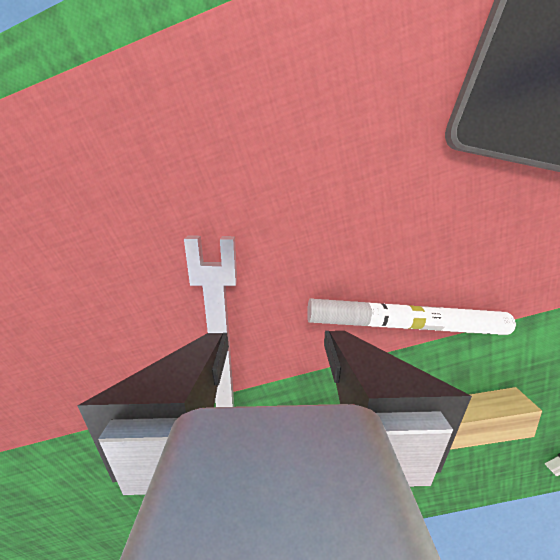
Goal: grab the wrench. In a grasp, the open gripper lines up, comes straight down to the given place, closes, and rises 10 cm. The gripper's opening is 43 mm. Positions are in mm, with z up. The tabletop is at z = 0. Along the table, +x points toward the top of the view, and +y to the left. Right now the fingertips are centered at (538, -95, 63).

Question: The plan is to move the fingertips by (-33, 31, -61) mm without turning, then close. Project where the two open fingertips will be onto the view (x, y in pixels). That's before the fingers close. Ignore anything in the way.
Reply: (202, 325) and (262, 324)

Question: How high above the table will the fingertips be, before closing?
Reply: 2 mm

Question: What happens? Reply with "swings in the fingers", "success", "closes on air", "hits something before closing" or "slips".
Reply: success

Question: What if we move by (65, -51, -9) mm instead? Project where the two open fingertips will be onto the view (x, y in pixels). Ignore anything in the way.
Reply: (352, 181) and (464, 180)

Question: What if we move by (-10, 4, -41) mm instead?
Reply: (234, 310) and (304, 309)

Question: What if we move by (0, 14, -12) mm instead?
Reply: (204, 325) and (292, 323)

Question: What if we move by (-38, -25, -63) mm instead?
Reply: (280, 328) and (339, 327)

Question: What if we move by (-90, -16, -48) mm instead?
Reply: (268, 396) and (324, 394)

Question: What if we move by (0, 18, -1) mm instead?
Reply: (187, 338) and (283, 336)

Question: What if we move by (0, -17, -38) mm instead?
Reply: (268, 299) and (341, 297)

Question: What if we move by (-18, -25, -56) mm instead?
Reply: (281, 309) and (343, 308)
